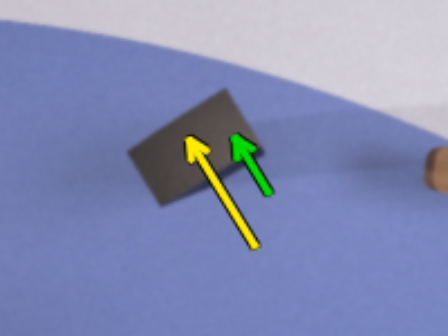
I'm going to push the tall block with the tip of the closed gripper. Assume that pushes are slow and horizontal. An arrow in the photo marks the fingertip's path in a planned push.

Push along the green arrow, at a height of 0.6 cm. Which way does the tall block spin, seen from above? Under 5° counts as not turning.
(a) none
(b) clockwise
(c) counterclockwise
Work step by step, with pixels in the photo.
The push goes from (268, 192) to (235, 138).
In the photo, it goes mostly up.
The center of mass is at (215, 152). Projected to the push's height, it's at (227, 155).
The push's line passes right of the center of mass.
Pushing up, right of the center of mass, turns it counterclockwise.
Answer: c
